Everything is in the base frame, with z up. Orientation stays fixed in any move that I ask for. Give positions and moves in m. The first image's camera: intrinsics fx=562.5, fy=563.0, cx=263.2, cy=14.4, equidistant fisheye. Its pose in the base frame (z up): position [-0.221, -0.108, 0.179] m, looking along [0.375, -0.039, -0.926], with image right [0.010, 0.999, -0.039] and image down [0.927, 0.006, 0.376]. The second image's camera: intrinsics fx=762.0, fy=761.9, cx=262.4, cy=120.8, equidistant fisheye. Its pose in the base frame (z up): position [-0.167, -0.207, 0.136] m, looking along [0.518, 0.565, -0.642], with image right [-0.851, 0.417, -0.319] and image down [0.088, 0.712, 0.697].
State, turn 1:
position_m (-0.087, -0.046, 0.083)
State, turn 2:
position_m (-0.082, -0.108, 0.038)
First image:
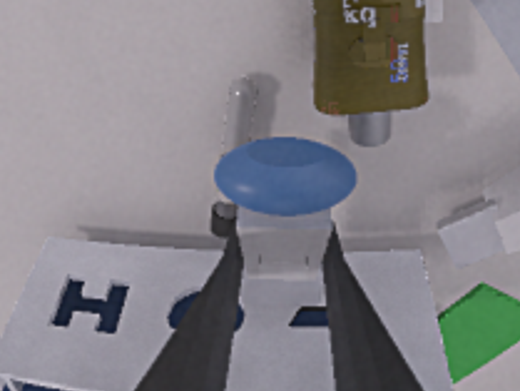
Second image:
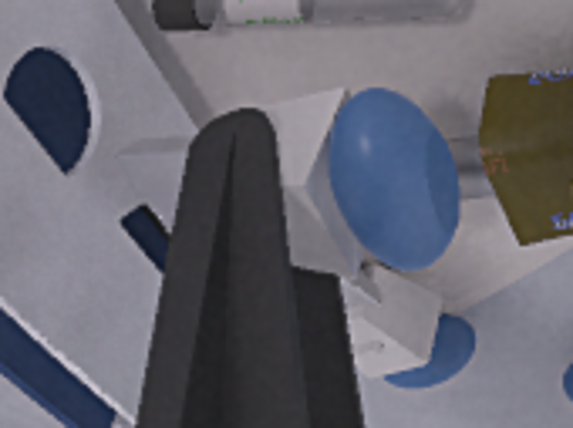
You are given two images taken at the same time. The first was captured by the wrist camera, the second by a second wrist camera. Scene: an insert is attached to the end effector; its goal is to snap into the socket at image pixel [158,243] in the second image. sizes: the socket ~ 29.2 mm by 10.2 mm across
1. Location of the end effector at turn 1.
(-0.087, -0.046, 0.083)

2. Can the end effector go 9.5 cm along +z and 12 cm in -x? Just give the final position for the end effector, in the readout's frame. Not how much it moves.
(-0.202, -0.108, 0.133)
